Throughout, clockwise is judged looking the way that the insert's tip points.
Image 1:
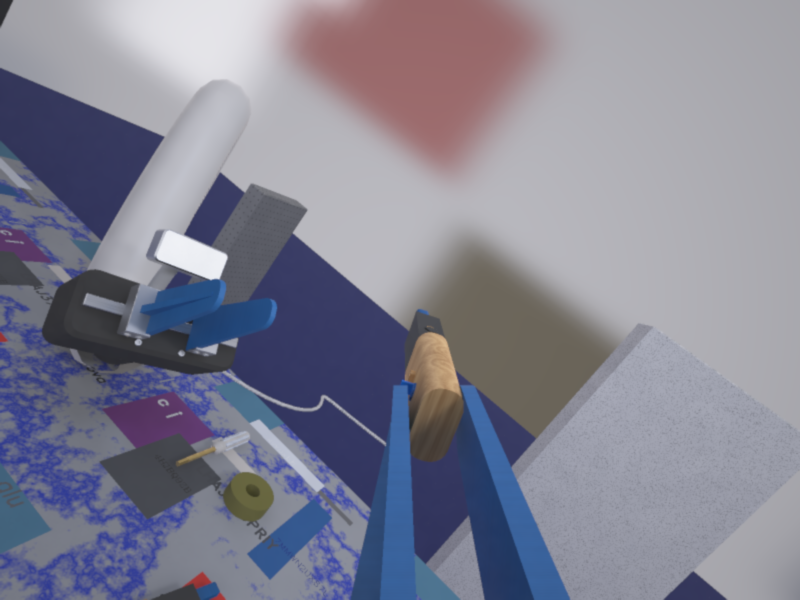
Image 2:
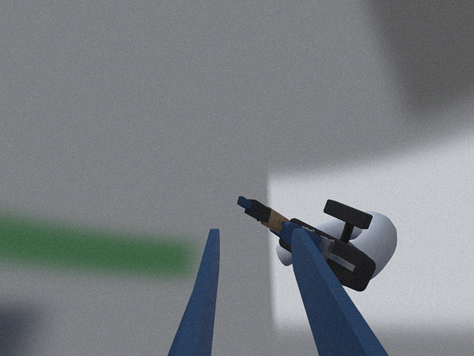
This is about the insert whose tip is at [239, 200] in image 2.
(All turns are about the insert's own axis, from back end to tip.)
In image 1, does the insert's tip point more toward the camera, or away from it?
Away
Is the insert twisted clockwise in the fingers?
Yes
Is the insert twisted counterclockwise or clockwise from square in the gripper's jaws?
Clockwise
